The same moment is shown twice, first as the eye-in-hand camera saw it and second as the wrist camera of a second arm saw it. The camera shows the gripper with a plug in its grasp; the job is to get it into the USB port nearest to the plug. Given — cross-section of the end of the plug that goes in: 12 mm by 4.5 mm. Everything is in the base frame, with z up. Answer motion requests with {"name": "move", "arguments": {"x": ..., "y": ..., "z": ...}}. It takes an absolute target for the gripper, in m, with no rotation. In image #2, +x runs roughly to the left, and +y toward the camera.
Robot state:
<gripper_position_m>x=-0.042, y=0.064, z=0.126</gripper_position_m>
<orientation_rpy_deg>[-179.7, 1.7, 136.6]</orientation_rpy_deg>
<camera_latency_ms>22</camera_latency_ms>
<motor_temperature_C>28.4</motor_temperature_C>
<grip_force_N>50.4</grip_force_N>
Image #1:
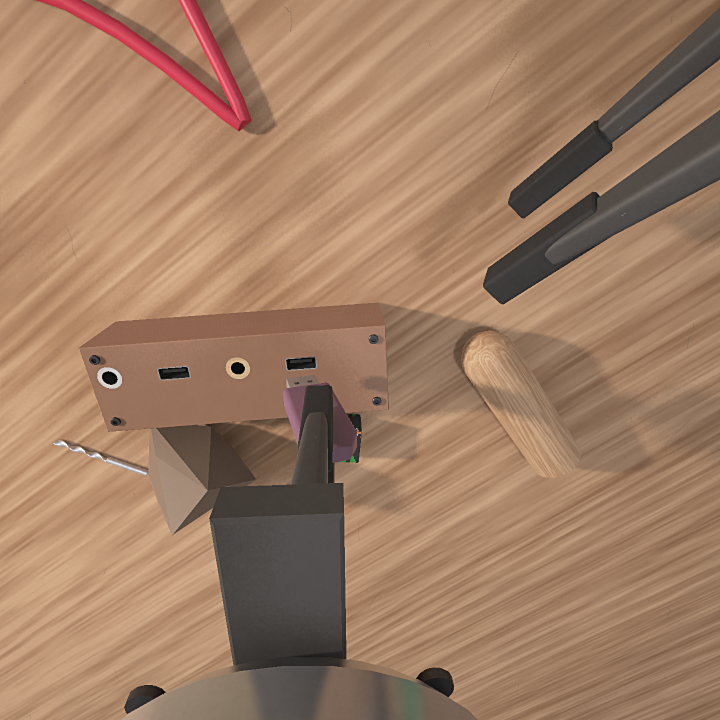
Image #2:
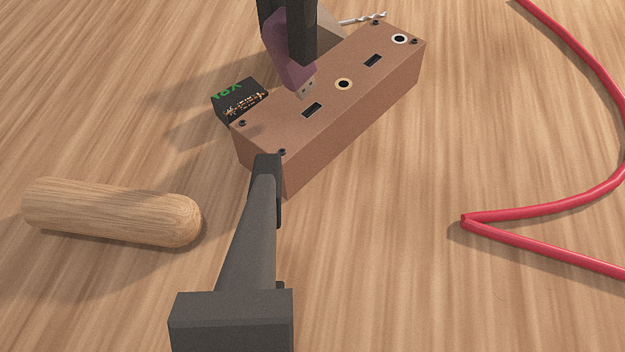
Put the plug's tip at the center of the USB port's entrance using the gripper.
{"name": "move", "arguments": {"x": -0.044, "y": 0.065, "z": 0.113}}
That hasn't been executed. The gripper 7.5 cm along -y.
{"name": "move", "arguments": {"x": -0.042, "y": -0.011, "z": 0.126}}
